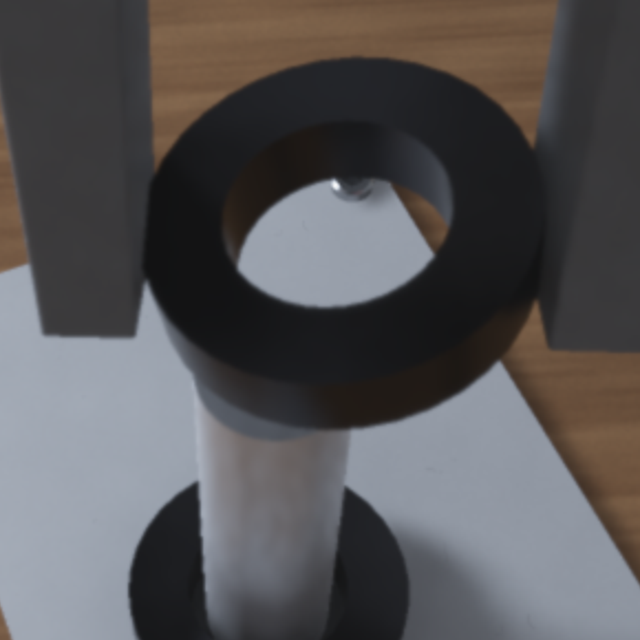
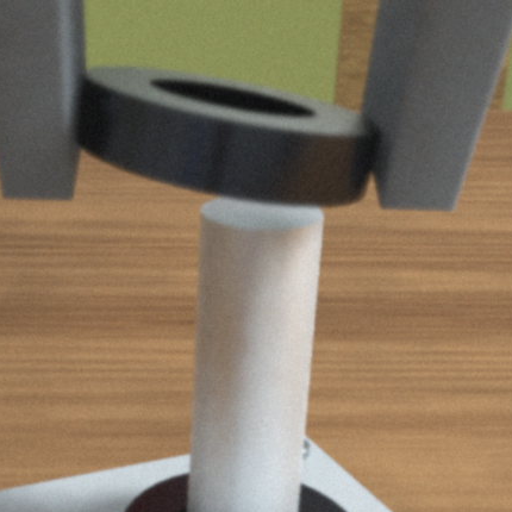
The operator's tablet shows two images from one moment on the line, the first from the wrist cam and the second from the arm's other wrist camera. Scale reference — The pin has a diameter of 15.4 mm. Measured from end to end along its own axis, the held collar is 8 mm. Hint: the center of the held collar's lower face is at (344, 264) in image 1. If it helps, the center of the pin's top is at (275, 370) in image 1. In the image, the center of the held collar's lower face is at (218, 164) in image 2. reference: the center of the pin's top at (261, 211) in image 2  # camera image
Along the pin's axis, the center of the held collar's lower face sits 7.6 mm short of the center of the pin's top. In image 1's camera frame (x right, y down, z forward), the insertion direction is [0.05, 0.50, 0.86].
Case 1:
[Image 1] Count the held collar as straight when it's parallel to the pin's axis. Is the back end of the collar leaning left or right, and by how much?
Left, 9°
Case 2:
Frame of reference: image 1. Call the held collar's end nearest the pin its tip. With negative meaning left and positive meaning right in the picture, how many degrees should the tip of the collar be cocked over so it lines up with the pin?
-9°
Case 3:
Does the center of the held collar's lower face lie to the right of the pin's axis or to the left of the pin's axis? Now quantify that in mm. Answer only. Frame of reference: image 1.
Right, 6 mm
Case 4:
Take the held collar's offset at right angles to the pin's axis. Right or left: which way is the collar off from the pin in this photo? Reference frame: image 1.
It's off to the right.
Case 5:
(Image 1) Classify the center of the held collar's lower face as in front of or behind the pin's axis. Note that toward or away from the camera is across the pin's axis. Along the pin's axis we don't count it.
Behind
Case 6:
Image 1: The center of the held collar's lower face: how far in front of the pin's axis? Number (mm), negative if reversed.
-7
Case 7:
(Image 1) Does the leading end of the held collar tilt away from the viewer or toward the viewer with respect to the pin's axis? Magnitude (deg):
Away, 3°
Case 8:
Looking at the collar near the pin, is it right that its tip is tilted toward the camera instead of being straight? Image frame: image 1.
No
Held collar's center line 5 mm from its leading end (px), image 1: (339, 231)
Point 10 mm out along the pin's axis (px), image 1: (277, 306)
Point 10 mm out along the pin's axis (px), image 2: (266, 133)
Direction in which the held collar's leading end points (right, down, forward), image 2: [-0.17, 0.93, 0.32]
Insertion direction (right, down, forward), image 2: [-0.01, 0.93, 0.36]
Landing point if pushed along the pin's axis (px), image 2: (215, 225)
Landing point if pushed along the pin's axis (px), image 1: (339, 314)
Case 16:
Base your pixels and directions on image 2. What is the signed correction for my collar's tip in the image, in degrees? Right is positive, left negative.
9°
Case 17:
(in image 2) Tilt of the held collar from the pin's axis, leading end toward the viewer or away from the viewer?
Toward
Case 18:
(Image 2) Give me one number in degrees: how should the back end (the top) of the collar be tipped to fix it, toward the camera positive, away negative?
+3°
